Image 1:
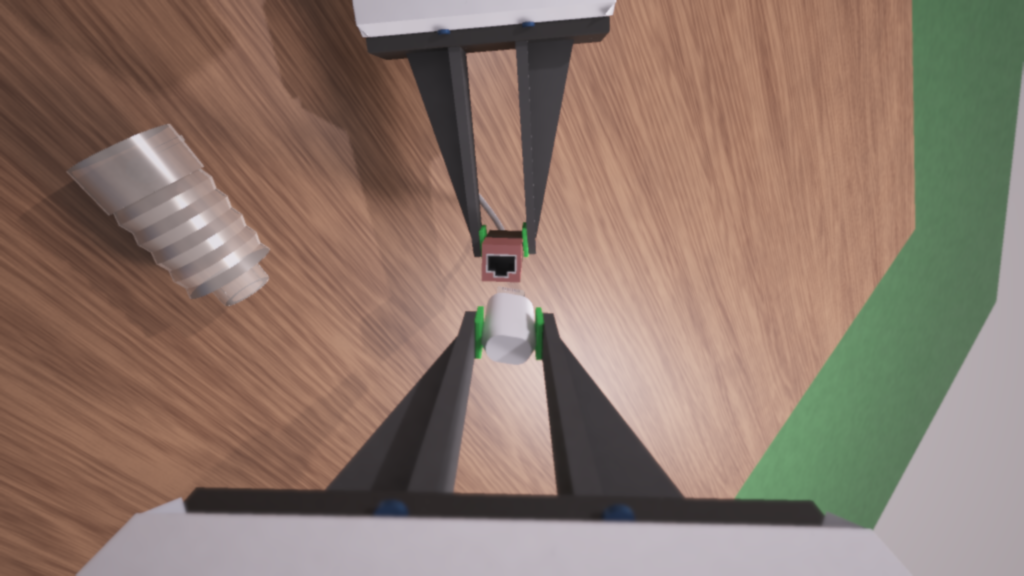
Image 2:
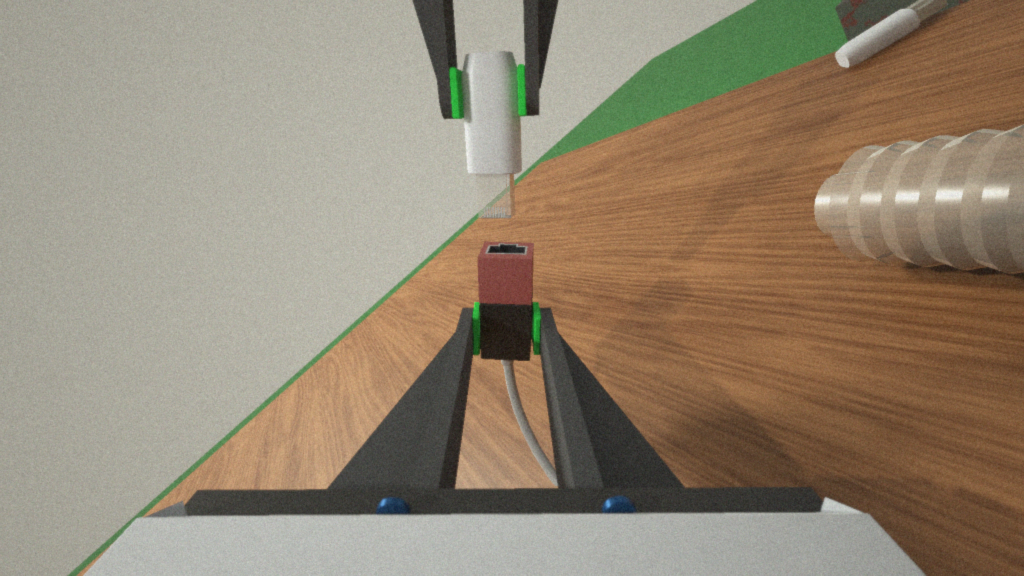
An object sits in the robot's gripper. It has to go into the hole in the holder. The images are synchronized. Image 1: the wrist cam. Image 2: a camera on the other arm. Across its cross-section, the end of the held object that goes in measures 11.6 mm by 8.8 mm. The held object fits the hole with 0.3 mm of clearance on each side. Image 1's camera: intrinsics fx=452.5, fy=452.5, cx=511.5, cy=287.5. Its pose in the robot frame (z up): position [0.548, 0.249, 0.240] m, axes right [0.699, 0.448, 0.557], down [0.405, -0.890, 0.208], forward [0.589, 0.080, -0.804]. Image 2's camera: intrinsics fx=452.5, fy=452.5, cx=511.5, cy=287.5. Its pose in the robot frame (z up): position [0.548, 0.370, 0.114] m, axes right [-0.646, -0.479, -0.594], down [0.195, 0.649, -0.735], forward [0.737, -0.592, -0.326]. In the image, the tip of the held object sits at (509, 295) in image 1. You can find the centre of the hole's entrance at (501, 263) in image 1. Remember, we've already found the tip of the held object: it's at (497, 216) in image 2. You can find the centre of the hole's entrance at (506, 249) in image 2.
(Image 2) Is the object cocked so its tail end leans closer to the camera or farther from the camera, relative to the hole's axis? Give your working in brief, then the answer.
If it were straight, the object would be seen about 75° from end-on
It's seen about 78° from end-on
Its tail end leans 78 - 75 = 3° farther from the camera, so its tip points closer to the camera
=> farther
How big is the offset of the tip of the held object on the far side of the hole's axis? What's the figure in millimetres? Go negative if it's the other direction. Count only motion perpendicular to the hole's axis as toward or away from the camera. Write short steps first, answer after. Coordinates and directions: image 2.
Image 2: tip at (497, 216), hole at (506, 249)
Image 1: tip at (509, 295), hole at (501, 263)
Let g be the gap along the axis, d the offset away from image 2's camera, and s the offset to the right in image 2
s ≈ -3.2 mm
In image 2 it looks 11.7 mm out along the axis: 0.95 g + 0.32 d = 11.7
In image 1 it looks 12.1 mm out along the axis: 0.25 g + 0.91 d + 0.33 s = 12.1
Solving: g = 8.2 mm, d = 12.2 mm
=> 12.2
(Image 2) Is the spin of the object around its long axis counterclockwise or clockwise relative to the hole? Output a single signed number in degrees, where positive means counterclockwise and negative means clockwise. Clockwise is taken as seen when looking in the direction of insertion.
-9
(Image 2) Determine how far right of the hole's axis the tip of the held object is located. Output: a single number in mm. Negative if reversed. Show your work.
Tip at (497, 216), hole at (506, 249)
Gap along the axis ≈ 8.2 mm
Pushed straight in, it lands at (497, 239)
Its miss has a component of 9.2 px left
Scale that way ≈ 2.89 px/mm
Offset = 9.2 / 2.89 = 3.2 mm
=> -3.2
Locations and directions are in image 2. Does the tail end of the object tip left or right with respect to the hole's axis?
left
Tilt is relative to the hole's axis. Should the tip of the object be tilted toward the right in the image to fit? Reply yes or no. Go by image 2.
no
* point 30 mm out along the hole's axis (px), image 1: (496, 282)
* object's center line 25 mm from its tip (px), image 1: (509, 318)
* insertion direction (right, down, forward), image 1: [0.04, -0.29, 0.95]
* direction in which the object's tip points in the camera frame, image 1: [0.00, -0.33, 0.94]
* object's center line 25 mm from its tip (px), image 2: (493, 142)
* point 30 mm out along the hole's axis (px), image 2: (506, 157)
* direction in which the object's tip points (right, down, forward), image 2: [0.04, 0.93, 0.36]
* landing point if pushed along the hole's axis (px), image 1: (510, 289)
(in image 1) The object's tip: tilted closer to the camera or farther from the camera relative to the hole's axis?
closer
